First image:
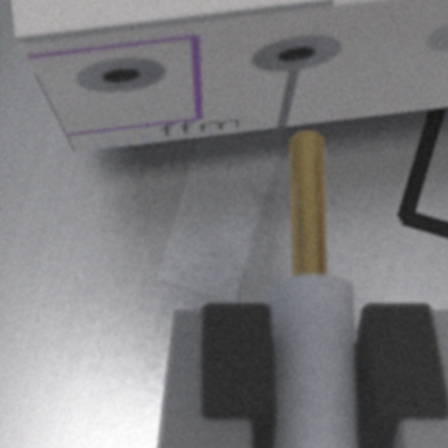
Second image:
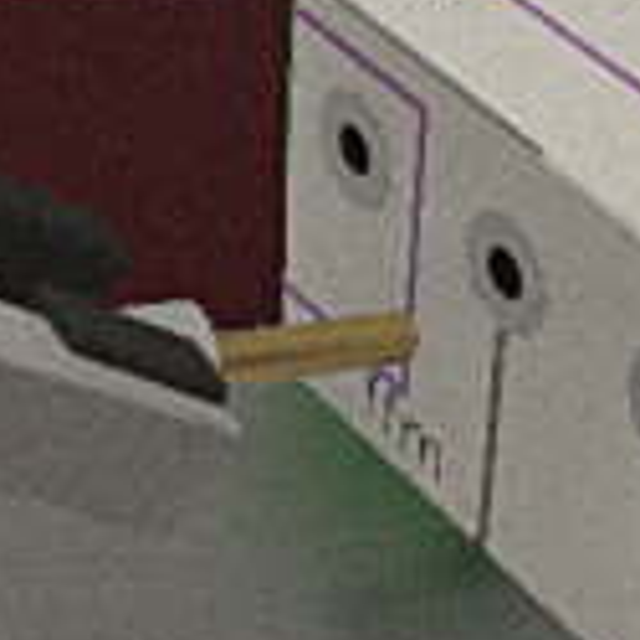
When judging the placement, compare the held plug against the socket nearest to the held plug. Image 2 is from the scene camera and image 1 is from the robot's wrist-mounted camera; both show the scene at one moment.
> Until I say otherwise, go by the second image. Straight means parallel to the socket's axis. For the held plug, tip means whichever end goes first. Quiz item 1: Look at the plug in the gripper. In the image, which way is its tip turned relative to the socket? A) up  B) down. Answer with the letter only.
B
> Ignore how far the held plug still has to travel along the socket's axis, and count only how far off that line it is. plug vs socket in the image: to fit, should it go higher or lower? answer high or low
high
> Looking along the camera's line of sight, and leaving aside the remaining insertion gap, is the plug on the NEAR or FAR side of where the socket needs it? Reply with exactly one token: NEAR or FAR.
FAR
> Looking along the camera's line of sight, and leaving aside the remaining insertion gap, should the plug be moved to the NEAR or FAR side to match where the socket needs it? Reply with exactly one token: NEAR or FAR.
NEAR
